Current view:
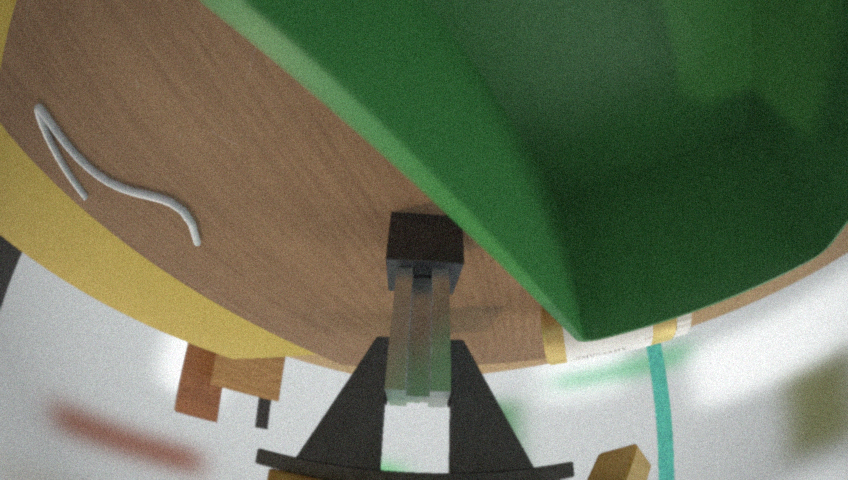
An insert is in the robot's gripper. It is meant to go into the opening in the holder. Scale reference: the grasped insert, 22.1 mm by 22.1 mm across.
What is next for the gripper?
Swing the insert's rear end 12° to the far side, pivoting on its tip. Roll it 3° clockwise, as seen from its rear end. Then push it straight in.
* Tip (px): (422, 283)
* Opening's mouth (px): (422, 279)
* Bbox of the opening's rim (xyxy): [397, 266, 450, 290]
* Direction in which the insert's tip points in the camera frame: [0.03, -0.71, 0.71]
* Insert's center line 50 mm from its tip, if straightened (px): (417, 395)
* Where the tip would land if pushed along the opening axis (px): (422, 278)
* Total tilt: 12°
